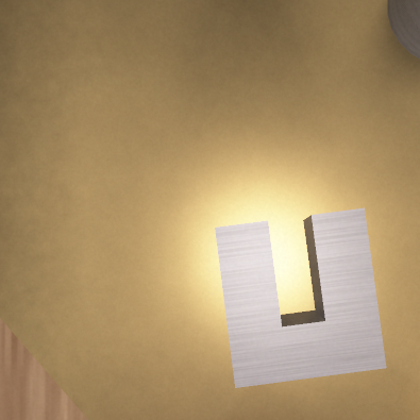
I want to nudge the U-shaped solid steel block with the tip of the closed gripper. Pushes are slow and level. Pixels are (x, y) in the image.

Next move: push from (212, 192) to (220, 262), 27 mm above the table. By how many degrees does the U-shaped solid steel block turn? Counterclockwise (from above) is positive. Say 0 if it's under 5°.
16
